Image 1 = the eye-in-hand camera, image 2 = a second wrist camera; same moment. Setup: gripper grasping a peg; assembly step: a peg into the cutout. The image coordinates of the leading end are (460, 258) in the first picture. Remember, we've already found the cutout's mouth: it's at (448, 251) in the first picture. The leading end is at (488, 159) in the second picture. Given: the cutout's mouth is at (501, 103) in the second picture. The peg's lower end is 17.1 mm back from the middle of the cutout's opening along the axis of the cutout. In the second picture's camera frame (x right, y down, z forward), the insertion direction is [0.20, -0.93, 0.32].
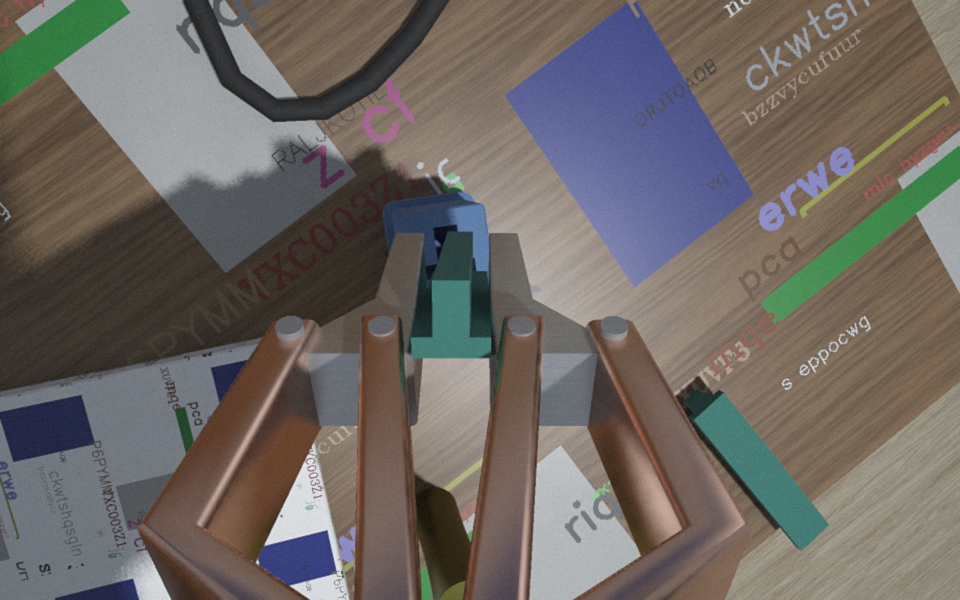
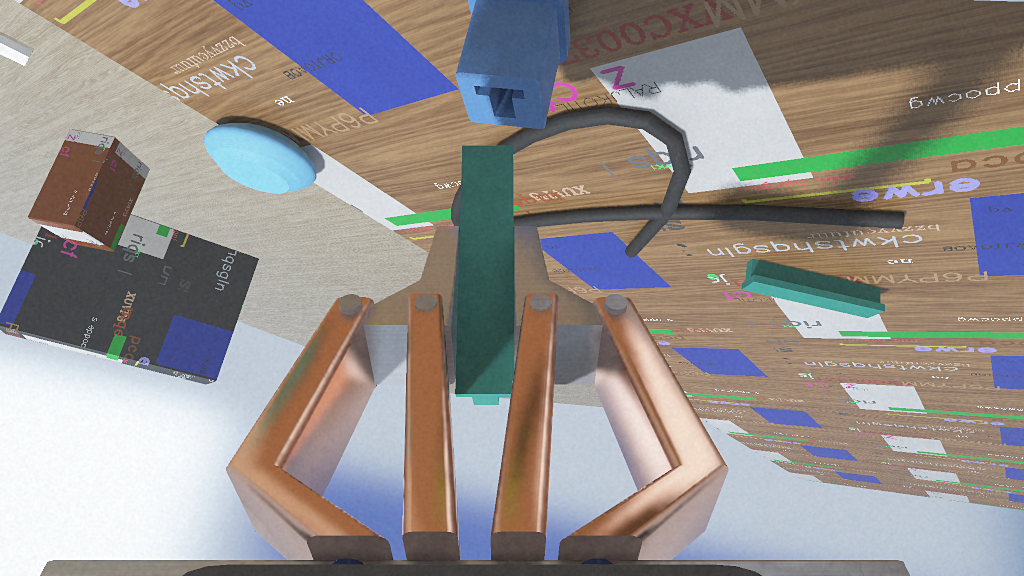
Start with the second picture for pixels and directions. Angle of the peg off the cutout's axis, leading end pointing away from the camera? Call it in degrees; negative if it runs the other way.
4
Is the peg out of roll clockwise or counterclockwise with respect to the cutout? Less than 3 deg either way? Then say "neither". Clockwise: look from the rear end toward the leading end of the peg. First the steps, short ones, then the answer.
Across its leading end, its midline runs from (463, 159) to (512, 159)
Matched to the cutout, that would run from (464, 161) to (512, 157)
So it's rolled about 7° clockwise
Final answer: clockwise
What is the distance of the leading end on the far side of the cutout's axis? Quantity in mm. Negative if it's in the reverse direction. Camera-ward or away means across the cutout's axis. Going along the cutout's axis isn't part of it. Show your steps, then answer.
Leading end at (488, 159), cutout at (501, 103)
Gap along the axis ≈ 17.1 mm
Pushed straight in, it lands at (501, 103)
Its miss has a component of 0.2 px away from the camera
Scale that way ≈ 2.14 px/mm
Offset = 0.2 / 2.14 = 0.1 mm
Final answer: 0.1
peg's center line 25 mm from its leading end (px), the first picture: (457, 277)
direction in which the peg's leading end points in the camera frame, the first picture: [0.00, -0.21, 0.98]
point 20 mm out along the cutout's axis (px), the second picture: (486, 168)
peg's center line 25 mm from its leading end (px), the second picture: (487, 248)
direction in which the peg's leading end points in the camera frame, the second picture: [0.00, -0.93, 0.36]
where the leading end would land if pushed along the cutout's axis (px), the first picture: (448, 251)
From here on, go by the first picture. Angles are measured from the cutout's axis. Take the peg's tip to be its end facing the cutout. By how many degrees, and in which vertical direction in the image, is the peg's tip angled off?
2° up
